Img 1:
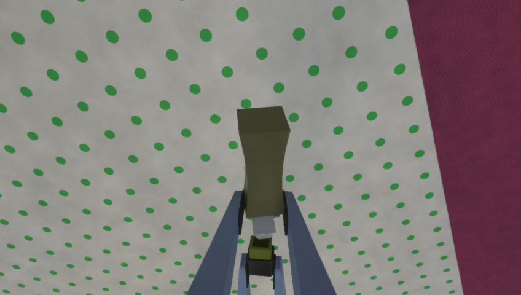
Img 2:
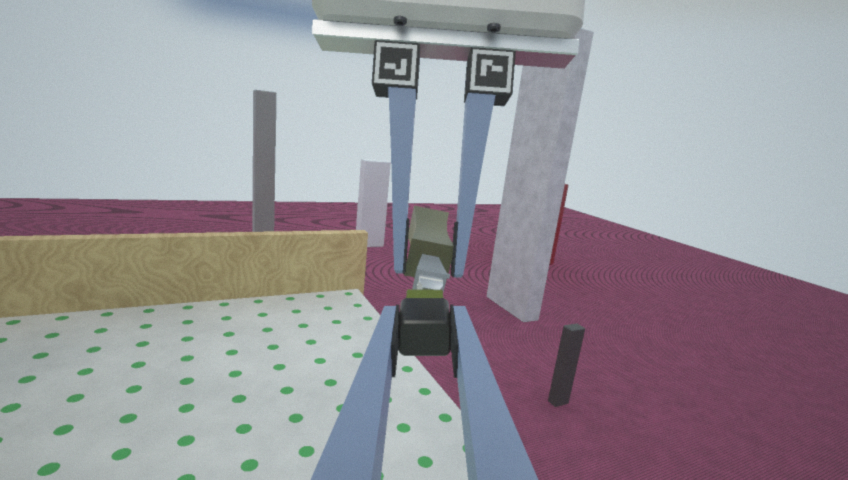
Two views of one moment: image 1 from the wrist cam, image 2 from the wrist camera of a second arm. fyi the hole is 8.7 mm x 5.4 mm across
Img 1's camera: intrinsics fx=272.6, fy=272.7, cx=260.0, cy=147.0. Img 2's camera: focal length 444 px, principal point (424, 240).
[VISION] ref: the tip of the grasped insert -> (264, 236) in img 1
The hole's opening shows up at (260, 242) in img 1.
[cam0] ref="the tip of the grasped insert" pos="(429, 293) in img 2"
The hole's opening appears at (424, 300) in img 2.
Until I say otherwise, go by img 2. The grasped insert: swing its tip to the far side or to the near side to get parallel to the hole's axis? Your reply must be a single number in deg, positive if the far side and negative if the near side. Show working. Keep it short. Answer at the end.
Tip at (429, 293)
50 mm back along its center line: (428, 240)
If it were straight, that would be at (428, 244)
The difference has a component of 3.8 px to the near side
At about 2.13 px/mm, that's 3.8 / 2.13 = 1.8 mm
Its tail end leans asin(1.8 / 50) = 2° that way, so its tip points to the far side
Answer: -2
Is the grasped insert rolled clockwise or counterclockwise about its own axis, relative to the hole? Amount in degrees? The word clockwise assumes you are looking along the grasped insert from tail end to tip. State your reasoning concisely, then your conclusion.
Across its tip, its midline runs from (421, 291) to (438, 294)
Matched to the hole, that would run from (421, 293) to (438, 293)
So it's rolled about 12° counterclockwise
Answer: 12° counterclockwise
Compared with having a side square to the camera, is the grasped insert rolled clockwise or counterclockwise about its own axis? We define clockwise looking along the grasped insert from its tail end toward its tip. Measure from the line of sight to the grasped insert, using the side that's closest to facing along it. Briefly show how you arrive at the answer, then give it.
Across its tip, its midline runs from (421, 291) to (438, 294)
Square to the camera, that would run from (421, 293) to (438, 292)
So it's rolled about 13° counterclockwise
Answer: Counterclockwise
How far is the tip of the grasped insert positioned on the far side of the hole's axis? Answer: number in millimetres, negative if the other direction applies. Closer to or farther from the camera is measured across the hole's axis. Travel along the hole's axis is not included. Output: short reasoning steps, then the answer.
Img 2: tip at (429, 293), hole at (424, 300)
Img 1: tip at (264, 236), hole at (260, 242)
Let g be the gap along the axis, d the offset away from img 2's camera, and s the offset to the right in img 2
s ≈ 1.8 mm
In img 2 it looks 2.4 mm out along the axis: 0.45 g - 0.89 d + 0.01 s = 2.4
In img 1 it looks 3.1 mm out along the axis: 0.56 g + 0.82 d - 0.1 s = 3.1
Solving: g = 5.6 mm, d = 0.2 mm
Answer: 0.2
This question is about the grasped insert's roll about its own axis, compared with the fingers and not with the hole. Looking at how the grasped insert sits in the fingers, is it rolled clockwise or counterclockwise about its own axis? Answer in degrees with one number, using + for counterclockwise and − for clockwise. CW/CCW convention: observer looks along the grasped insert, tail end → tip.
8
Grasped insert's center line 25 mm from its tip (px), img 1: (263, 204)
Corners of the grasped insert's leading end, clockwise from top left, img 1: (258, 233), (268, 232), (269, 238), (259, 239)
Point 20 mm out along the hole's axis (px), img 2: (424, 275)
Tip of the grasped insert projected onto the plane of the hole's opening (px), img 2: (430, 300)
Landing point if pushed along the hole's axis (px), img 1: (264, 242)
